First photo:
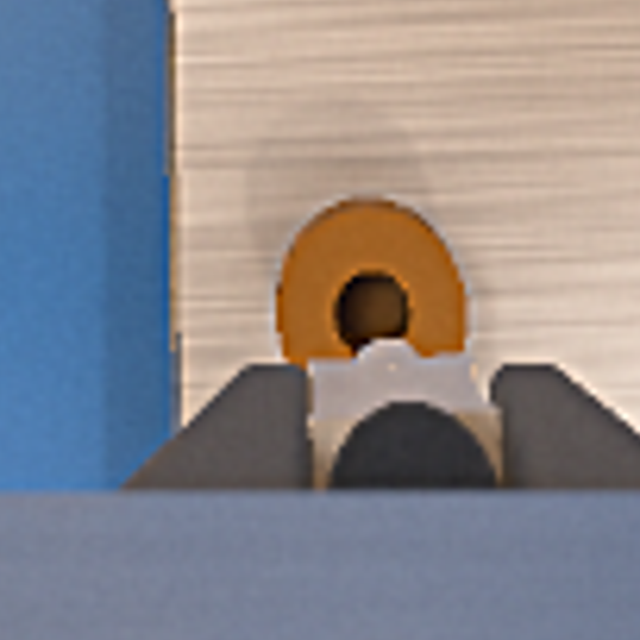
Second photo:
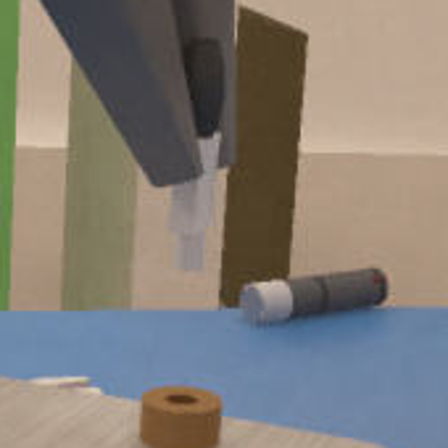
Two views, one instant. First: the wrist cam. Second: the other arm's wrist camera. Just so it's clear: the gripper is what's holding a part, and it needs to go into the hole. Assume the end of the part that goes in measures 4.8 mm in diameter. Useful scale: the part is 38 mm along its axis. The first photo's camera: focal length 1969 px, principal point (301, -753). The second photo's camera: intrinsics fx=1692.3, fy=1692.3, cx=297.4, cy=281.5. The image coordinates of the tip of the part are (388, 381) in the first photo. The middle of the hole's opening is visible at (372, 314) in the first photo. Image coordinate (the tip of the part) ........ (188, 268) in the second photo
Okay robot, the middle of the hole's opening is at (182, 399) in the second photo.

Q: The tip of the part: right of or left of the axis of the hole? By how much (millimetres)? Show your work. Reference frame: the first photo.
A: Leading end at (388, 381), hole at (372, 314)
Gap along the axis ≈ 22.9 mm
Pushed straight in, it lands at (375, 318)
Its miss has a component of 2.8 px right
Scale that way ≈ 13.96 px/mm
Offset = 2.8 / 13.96 = 0.2 mm
Final answer: right, 0.2 mm

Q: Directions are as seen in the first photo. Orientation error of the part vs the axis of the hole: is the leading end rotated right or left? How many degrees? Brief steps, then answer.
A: Leading end at (388, 381)
20 mm back along its center line: (404, 459)
If it were straight, that would be at (404, 459)
The difference has a component of 0.2 px left
At about 19.55 px/mm, that's 0.2 / 19.55 = 0.0 mm
Its back end leans asin(0.0 / 20) = 0° that way
Final answer: 0°
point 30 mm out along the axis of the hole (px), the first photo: (389, 401)
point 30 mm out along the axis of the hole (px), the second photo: (193, 226)
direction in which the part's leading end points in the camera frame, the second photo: [-0.08, 0.96, 0.25]
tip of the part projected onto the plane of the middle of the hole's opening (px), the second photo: (180, 399)
